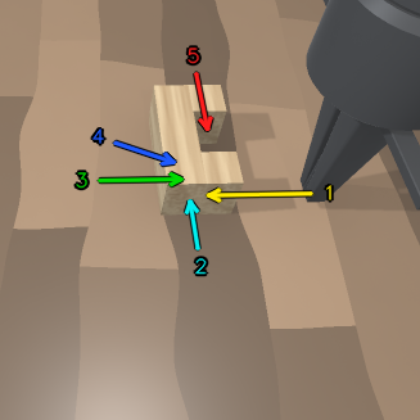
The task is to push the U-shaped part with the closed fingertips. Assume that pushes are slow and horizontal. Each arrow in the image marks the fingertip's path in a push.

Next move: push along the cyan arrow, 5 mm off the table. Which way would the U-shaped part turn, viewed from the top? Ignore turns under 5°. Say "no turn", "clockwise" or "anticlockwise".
no turn
